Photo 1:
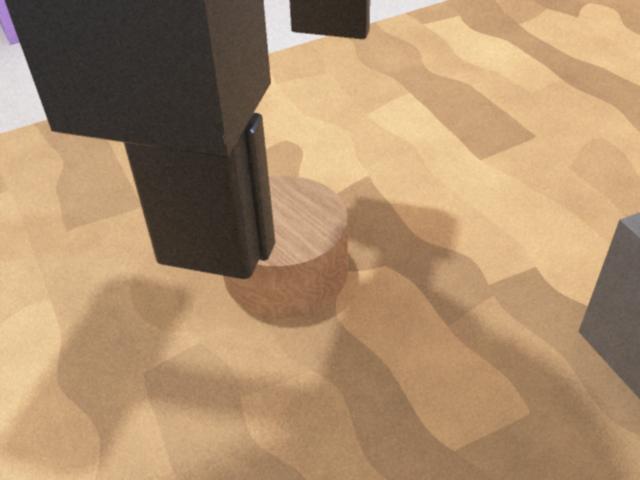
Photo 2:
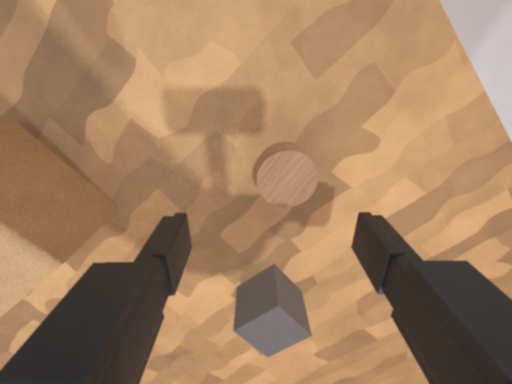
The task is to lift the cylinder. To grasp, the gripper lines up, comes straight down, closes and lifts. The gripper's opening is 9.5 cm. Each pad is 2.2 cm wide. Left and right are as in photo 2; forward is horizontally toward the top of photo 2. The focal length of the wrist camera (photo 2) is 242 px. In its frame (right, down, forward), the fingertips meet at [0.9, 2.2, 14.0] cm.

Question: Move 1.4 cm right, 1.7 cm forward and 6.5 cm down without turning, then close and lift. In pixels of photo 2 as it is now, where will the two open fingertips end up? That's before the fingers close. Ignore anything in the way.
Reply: [225, 166] and [345, 165]

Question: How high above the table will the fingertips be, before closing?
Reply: 1.3 cm

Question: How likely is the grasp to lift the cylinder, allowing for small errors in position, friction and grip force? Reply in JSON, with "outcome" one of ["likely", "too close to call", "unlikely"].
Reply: {"outcome": "likely"}
